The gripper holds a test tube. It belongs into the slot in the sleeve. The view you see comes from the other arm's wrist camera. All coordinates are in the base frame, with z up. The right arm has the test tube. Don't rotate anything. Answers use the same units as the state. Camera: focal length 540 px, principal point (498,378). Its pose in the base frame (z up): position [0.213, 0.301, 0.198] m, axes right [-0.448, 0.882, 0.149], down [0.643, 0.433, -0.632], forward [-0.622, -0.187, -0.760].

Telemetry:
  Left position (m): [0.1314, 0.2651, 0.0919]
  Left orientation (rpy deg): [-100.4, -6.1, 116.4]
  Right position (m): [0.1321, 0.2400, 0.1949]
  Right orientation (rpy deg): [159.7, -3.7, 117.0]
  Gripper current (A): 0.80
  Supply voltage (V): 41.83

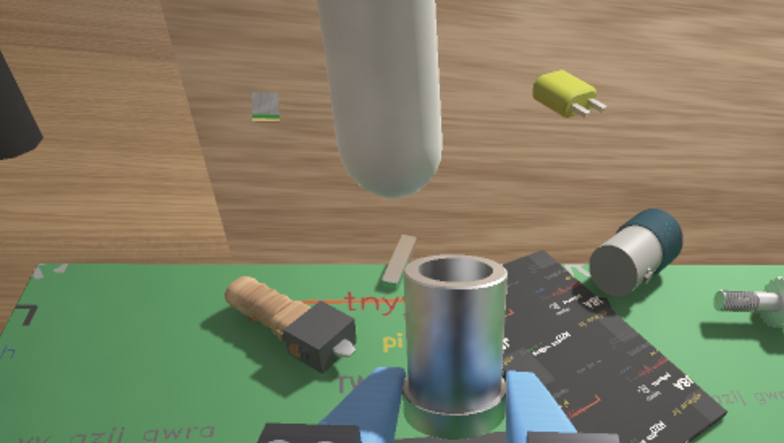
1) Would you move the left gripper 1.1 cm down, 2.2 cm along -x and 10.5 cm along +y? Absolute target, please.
[0.1094, 0.3701, 0.0809]
